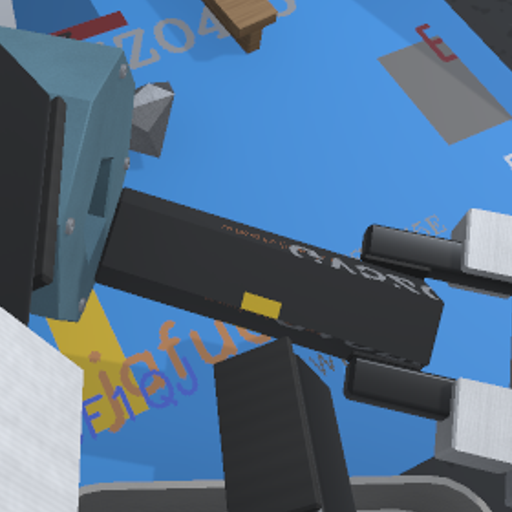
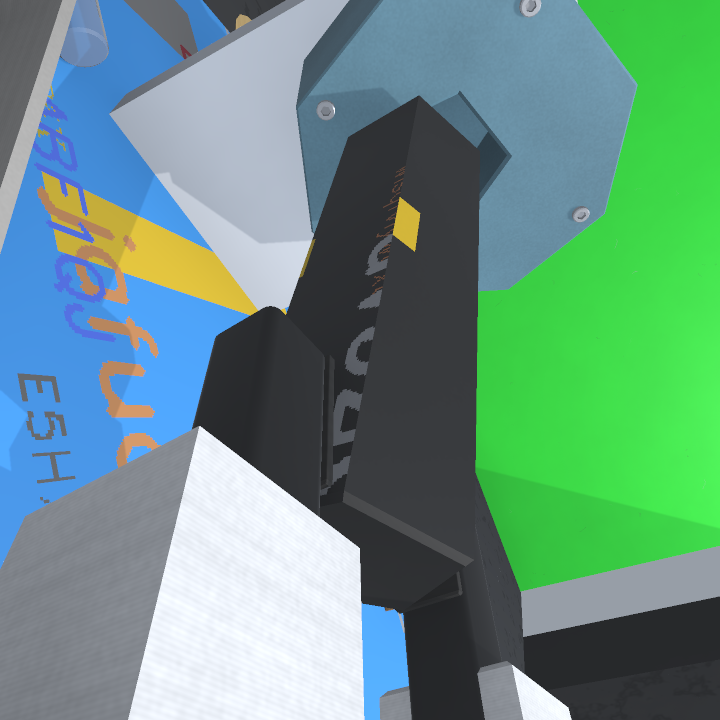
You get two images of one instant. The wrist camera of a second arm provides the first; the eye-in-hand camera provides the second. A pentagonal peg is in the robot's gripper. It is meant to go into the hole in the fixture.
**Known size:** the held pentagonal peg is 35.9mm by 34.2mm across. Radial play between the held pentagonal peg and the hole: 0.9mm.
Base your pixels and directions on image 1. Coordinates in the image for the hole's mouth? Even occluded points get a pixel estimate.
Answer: [99, 205]
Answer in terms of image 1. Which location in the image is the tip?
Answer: [108, 233]
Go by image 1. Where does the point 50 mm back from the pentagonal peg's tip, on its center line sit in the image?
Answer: [243, 275]
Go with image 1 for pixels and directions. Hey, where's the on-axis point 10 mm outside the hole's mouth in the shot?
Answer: [126, 211]
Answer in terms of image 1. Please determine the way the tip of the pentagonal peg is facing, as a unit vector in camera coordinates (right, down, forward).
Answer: [-0.95, -0.30, -0.02]
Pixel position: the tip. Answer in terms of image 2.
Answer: [411, 162]
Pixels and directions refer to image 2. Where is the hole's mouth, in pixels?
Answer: [438, 166]
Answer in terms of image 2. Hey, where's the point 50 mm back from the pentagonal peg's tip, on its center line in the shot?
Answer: [391, 273]
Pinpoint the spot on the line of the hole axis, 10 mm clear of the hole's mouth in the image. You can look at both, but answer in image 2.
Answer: [442, 181]
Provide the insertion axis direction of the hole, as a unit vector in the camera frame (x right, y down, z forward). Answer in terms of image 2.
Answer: [-0.02, -0.67, 0.74]
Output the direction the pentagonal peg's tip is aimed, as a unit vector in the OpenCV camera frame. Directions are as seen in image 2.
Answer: [0.15, -0.72, 0.67]
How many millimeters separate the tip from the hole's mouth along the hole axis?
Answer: 4.8 mm
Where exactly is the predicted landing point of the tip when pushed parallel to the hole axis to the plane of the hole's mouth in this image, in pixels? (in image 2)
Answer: [410, 155]
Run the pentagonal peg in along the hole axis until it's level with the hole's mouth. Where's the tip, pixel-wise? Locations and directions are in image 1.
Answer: [95, 230]
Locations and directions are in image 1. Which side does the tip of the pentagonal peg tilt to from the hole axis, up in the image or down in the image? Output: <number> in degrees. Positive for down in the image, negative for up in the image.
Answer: -5.1
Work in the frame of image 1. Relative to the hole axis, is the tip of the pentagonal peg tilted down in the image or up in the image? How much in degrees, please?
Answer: Up, 5.1°
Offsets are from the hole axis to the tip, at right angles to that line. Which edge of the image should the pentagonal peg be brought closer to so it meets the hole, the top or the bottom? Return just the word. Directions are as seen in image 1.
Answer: top
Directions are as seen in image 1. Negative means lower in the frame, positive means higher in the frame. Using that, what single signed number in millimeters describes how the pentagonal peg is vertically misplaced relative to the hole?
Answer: -8.8 mm
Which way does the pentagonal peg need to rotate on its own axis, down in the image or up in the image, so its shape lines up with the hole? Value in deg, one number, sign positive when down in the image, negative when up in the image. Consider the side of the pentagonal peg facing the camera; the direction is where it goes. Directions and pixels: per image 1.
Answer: -7.8
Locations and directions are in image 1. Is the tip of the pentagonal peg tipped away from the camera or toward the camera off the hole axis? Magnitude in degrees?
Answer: Toward, 9.9°
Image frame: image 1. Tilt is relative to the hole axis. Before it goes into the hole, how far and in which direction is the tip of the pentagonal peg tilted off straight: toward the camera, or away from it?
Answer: 9.9° toward the camera
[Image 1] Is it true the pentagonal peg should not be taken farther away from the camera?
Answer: Yes
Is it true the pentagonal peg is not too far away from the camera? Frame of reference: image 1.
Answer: No
